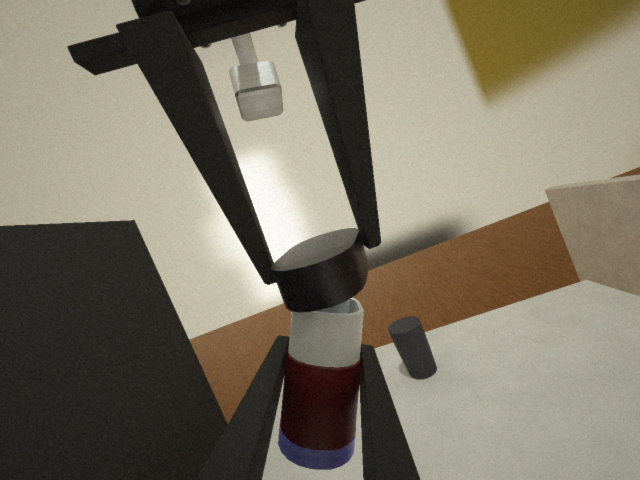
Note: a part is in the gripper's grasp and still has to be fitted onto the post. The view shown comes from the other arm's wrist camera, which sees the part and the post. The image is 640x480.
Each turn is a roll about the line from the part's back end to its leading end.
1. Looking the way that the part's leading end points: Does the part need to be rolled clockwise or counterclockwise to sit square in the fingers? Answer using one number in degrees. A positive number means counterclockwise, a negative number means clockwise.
23

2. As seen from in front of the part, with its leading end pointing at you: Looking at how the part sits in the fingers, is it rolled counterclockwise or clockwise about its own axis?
counterclockwise
